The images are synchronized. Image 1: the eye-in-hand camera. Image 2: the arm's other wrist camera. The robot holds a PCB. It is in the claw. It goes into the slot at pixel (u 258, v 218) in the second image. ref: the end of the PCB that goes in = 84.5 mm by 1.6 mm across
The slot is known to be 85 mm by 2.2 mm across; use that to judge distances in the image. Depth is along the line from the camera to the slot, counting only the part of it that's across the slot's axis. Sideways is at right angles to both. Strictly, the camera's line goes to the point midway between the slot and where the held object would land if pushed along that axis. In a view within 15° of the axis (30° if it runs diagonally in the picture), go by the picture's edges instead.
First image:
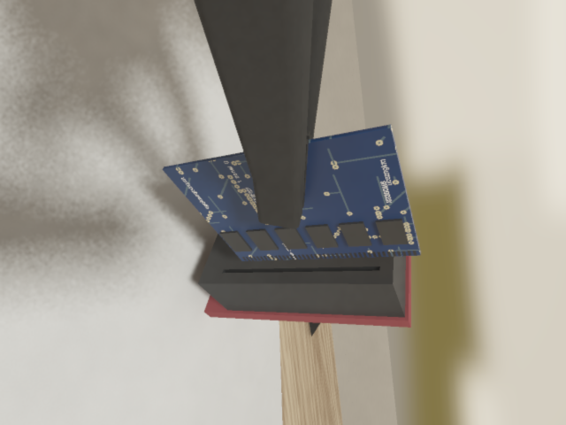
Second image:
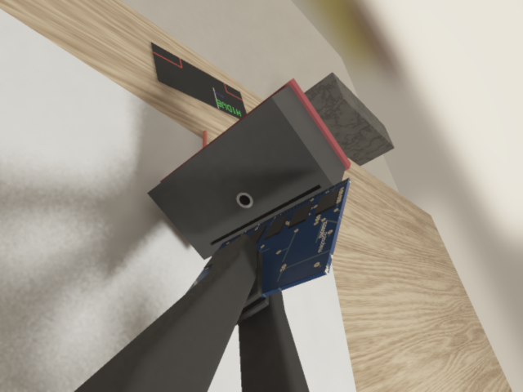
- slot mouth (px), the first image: (293, 269)
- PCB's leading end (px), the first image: (321, 257)
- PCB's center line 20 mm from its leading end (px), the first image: (306, 231)
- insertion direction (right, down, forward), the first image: [0.39, 0.63, 0.68]
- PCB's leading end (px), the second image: (278, 215)
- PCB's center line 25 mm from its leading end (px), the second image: (263, 243)
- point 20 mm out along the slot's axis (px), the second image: (246, 238)
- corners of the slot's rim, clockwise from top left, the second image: (210, 242), (316, 185), (319, 188), (212, 244)
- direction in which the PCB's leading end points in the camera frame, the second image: [0.32, -0.46, 0.83]
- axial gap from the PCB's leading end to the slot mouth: 10.7 mm
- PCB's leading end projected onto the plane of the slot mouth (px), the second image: (284, 205)
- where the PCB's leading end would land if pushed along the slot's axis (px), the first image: (328, 269)
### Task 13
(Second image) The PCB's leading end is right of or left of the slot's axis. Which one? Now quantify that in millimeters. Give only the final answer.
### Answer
right, 8.3 mm
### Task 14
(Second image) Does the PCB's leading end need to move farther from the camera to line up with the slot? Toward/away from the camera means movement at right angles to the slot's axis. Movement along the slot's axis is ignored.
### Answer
yes
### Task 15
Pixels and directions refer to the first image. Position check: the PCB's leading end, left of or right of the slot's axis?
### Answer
right
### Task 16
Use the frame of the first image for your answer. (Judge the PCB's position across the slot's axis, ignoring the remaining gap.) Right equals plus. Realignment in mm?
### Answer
-14.5 mm
